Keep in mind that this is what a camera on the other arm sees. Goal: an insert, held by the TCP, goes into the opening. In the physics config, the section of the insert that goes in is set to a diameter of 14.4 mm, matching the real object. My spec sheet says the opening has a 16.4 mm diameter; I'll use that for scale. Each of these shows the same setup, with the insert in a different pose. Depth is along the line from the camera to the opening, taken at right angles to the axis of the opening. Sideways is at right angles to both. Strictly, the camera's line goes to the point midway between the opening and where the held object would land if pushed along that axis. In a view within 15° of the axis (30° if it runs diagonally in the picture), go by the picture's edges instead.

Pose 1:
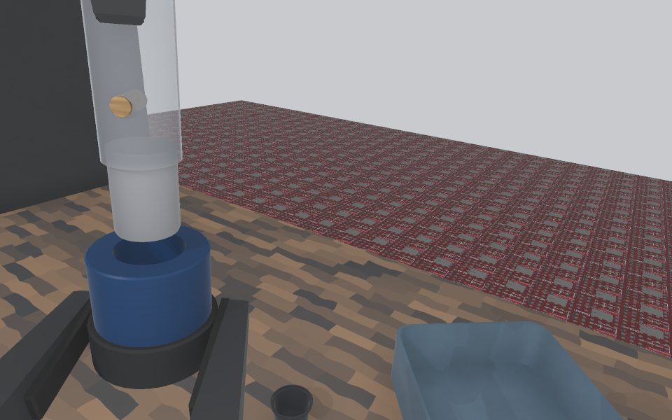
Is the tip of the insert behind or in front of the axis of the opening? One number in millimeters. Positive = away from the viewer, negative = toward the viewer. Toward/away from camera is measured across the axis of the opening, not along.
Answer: 0.0

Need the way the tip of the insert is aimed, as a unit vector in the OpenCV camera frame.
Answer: [-0.09, 0.92, 0.39]

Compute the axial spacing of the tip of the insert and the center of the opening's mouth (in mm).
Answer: 5.0

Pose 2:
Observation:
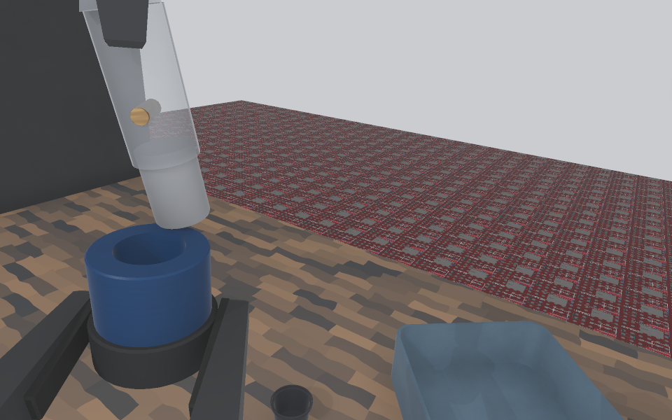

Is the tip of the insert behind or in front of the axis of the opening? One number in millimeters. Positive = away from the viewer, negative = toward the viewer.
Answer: 13.7

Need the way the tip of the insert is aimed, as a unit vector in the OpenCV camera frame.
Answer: [0.09, 0.88, 0.46]

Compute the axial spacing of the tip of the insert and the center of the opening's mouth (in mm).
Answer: 1.5

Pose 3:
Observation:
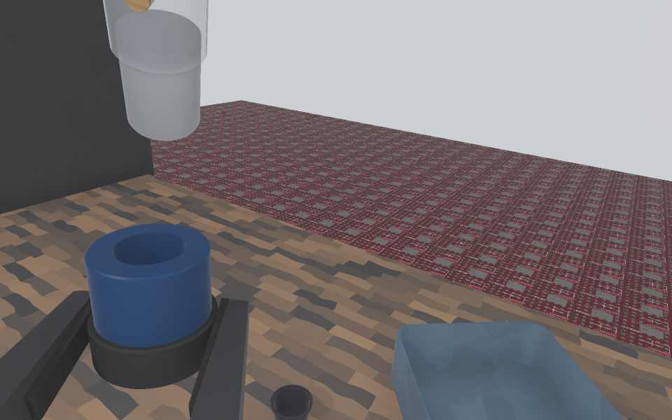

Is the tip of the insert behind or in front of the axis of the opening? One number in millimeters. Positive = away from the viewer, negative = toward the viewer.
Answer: -2.0

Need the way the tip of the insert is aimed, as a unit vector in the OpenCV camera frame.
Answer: [-0.24, 0.62, 0.75]

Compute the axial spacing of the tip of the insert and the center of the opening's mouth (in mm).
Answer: 31.4

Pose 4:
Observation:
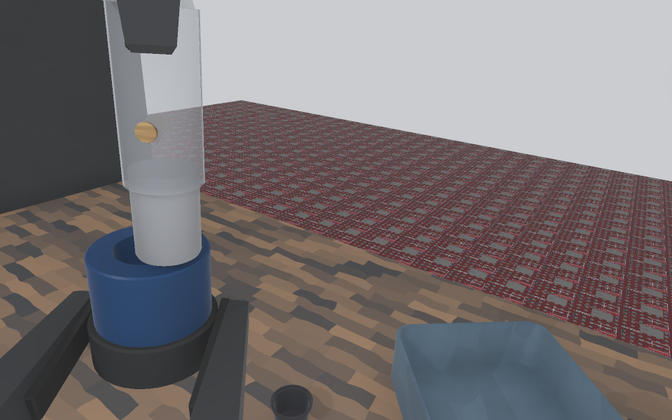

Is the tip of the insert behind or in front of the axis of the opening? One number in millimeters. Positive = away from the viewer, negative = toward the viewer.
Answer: -5.3

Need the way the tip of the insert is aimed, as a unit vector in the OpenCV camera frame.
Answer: [-0.09, 0.92, 0.39]

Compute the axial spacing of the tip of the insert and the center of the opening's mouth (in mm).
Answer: 1.4

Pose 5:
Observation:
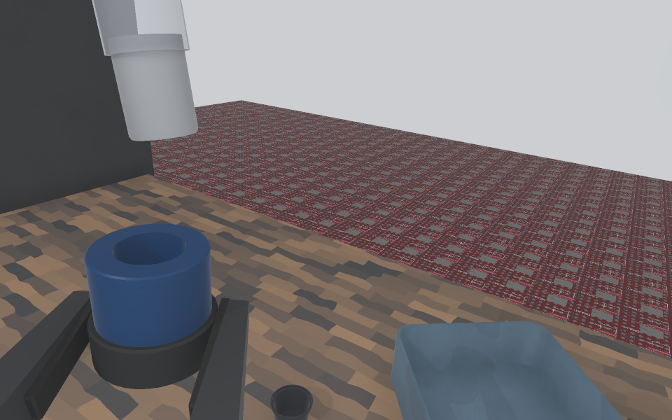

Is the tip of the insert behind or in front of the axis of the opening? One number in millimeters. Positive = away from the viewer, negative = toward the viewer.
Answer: 0.0

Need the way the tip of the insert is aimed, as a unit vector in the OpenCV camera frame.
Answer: [0.08, 0.95, 0.31]

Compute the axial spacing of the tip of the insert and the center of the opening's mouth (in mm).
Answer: 27.3

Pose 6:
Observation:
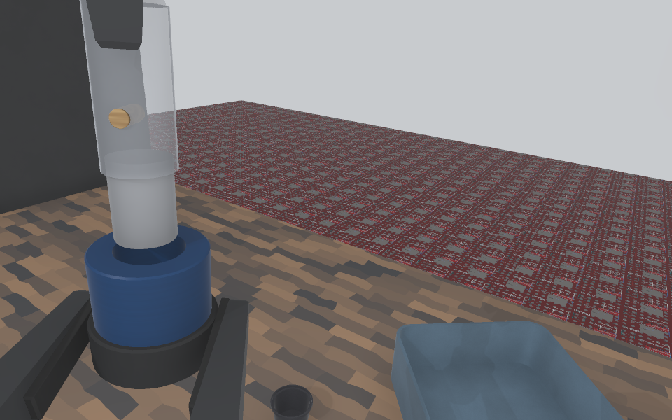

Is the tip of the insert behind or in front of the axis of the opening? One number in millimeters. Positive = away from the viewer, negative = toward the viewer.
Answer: 3.1

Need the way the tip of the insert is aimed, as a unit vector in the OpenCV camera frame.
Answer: [-0.07, 0.94, 0.34]

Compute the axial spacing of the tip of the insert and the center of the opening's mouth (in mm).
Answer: 1.3

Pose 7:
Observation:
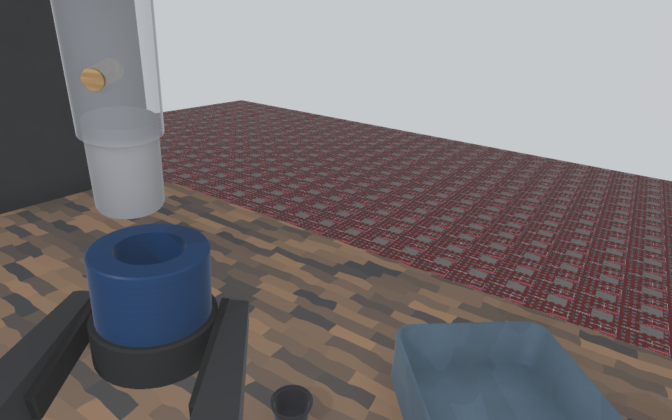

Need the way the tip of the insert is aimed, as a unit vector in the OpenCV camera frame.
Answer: [-0.11, 0.86, 0.50]

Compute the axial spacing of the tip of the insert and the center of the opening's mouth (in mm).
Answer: 11.7

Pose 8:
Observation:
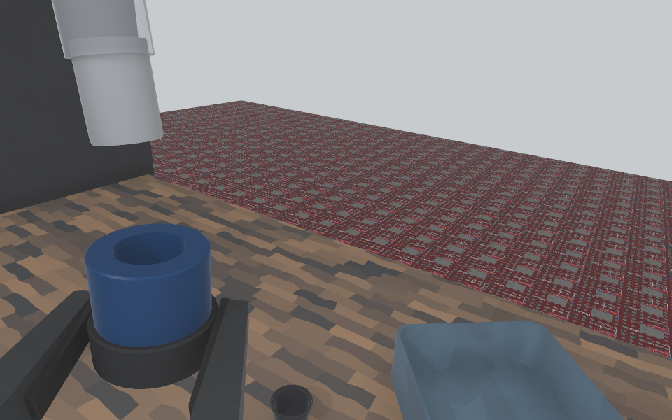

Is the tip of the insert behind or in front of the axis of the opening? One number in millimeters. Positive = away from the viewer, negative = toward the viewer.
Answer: -0.1

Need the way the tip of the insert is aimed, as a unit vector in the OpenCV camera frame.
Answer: [0.07, 0.96, 0.29]

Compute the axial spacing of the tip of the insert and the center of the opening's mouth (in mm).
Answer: 26.2
